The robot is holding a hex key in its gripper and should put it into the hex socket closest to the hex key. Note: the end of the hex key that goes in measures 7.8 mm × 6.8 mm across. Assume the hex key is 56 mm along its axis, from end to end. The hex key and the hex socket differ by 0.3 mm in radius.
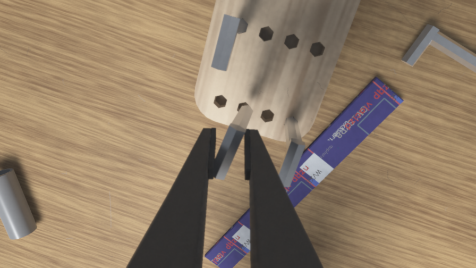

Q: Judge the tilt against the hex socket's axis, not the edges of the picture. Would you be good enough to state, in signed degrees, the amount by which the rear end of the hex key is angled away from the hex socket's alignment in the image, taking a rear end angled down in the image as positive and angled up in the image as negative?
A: -3°
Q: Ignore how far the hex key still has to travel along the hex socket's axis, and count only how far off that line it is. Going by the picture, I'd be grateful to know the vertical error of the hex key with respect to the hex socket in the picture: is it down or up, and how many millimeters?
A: Up, 1.2 mm
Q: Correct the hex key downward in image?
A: Yes
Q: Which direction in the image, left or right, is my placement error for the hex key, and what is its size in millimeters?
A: Right, 2.4 mm
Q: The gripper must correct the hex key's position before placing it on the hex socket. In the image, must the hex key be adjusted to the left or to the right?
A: To the left
